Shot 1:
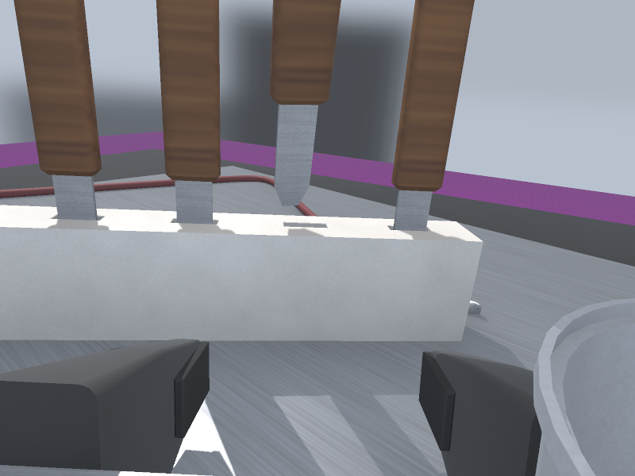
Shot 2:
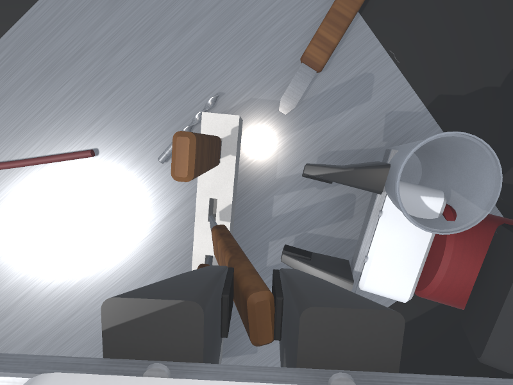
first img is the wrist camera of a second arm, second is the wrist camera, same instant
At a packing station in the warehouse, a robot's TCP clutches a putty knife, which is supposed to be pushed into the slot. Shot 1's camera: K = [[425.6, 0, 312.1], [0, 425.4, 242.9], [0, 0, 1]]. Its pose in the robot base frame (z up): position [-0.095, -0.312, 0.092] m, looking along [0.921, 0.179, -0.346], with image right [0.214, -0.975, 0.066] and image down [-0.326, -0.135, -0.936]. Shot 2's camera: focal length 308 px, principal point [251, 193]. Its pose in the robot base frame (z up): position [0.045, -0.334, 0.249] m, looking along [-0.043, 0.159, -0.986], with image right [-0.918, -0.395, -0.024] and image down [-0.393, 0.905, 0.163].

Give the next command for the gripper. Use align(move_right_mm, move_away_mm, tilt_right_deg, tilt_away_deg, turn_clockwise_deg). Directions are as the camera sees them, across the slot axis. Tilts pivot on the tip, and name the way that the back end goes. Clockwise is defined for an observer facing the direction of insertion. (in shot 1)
align(6.1, 0.4, -2, 17, 11)

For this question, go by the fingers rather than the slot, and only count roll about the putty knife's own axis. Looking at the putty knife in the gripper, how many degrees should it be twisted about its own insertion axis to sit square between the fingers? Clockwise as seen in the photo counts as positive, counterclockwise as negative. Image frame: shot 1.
7°
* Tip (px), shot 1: [290, 205]
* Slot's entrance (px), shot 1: [305, 224]
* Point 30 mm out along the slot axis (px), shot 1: [310, 144]
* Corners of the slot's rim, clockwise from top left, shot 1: [283, 222], [326, 223], [327, 227], [283, 226]
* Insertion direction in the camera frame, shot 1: [-0.07, 0.94, 0.35]
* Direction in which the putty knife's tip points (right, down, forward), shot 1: [-0.10, 0.79, 0.60]
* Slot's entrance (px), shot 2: [212, 210]
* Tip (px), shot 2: [210, 221]
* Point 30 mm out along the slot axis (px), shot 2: [205, 221]
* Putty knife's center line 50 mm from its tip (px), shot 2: [223, 247]
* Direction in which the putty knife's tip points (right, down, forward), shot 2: [-0.27, -0.17, 0.95]
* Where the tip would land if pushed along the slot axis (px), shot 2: [211, 219]
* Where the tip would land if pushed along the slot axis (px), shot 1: [289, 224]
